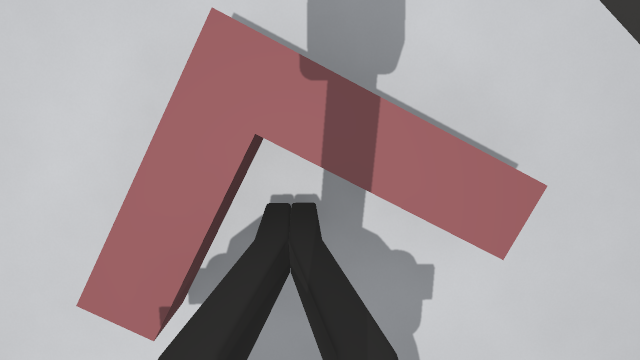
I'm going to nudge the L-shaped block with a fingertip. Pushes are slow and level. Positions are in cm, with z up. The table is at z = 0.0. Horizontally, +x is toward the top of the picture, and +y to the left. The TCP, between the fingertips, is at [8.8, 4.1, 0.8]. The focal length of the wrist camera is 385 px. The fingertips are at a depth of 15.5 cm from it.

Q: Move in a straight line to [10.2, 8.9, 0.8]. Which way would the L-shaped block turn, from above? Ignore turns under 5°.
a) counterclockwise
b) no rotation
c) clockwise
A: c

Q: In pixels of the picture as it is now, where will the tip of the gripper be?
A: [170, 187]

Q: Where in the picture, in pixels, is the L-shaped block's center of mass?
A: [286, 168]

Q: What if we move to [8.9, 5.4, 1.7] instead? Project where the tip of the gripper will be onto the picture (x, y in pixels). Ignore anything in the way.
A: [255, 225]
